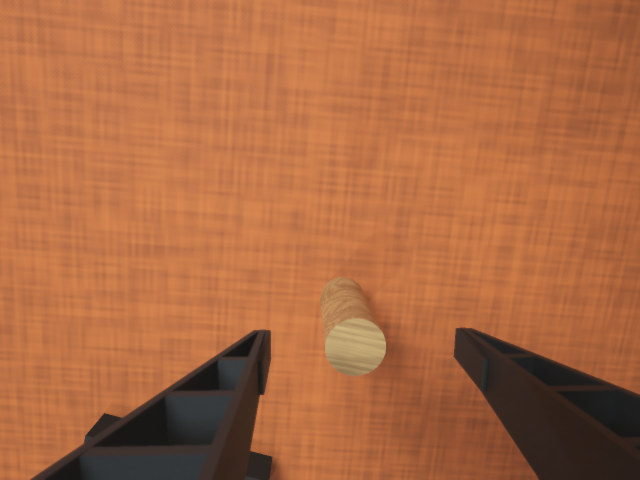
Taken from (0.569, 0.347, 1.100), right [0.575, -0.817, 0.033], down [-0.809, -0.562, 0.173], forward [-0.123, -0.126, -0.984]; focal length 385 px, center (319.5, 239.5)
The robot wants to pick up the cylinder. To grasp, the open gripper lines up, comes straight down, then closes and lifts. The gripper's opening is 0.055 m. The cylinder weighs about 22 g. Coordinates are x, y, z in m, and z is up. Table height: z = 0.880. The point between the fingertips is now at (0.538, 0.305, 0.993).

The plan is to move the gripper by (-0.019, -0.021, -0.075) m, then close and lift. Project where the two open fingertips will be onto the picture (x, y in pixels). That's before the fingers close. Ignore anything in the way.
(298, 330) and (407, 329)

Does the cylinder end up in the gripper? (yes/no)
yes

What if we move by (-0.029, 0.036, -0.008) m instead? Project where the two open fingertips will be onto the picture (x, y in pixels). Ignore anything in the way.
(126, 343) and (300, 342)

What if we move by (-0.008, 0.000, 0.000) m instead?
(256, 364) and (438, 362)
